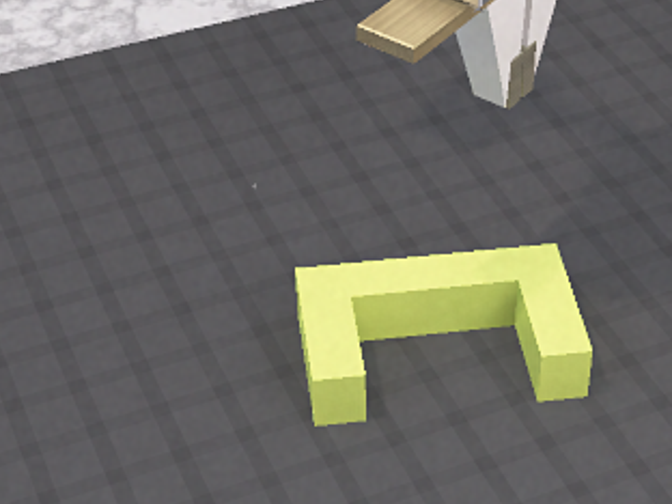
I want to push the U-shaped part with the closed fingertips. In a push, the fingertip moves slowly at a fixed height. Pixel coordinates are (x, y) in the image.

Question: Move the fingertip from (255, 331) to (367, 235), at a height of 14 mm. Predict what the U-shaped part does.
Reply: It slides, and turns clockwise by about 30° (seen from above).
